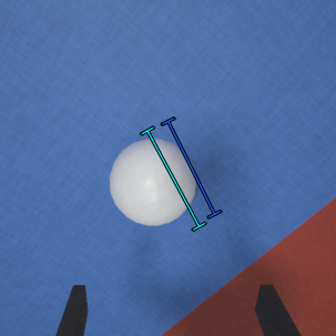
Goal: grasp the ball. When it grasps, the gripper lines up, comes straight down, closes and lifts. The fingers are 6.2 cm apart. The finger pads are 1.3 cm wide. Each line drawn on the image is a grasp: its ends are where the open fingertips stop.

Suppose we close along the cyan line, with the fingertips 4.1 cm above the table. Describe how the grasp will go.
It slips out of the fingers as they lift.
